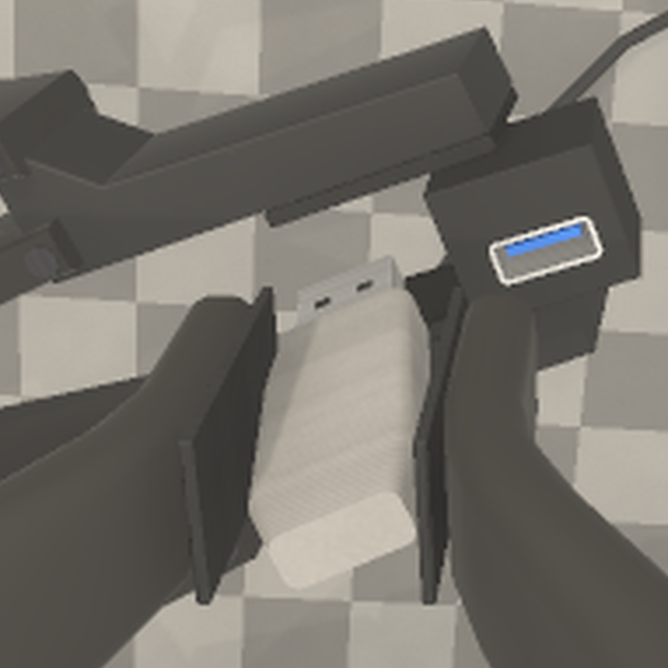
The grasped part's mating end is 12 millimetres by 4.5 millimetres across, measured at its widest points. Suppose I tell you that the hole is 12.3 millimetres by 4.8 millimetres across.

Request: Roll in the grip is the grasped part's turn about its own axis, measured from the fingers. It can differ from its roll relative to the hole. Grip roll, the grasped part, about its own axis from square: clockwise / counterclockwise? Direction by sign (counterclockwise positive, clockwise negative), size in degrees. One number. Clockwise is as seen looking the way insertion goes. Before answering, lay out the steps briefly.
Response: Across its tip, its midline runs from x=306, y=304 to x=398, y=267
Square in the fingers, that would run from x=302, y=290 to x=401, y=281
So it's rolled about 19° counterclockwise
Answer: 19
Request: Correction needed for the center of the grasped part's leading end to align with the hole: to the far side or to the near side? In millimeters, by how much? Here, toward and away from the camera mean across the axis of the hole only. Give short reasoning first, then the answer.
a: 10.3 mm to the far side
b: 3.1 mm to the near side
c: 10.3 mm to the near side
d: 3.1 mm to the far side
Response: Tip at x=352, y=286, hole at x=545, y=250
Gap along the axis ≈ 1.9 mm
Pushed straight in, it lands at x=355, y=278
Its miss has a component of 74.5 px to the far side
Scale that way ≈ 7.21 px/mm
Offset = 74.5 / 7.21 = 10.3 mm
Answer: c
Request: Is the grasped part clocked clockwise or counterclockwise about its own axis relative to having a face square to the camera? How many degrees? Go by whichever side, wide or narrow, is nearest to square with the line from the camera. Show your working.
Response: Across its tip, its midline runs from x=306, y=304 to x=398, y=267
Square to the camera, that would run from x=302, y=286 to x=401, y=285
So it's rolled about 25° counterclockwise
Answer: 25 degrees counterclockwise
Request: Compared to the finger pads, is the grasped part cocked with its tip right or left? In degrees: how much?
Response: 11 degrees left
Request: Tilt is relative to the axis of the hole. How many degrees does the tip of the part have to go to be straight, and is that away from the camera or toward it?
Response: 3°, toward the camera
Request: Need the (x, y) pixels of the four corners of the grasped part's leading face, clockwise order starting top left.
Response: x=298, y=289, x=391, y=252, x=405, y=282, x=313, y=319
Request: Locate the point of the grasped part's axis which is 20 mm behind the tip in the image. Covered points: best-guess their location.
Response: x=348, y=377
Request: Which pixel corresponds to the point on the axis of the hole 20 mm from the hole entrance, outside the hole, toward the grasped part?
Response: x=533, y=338
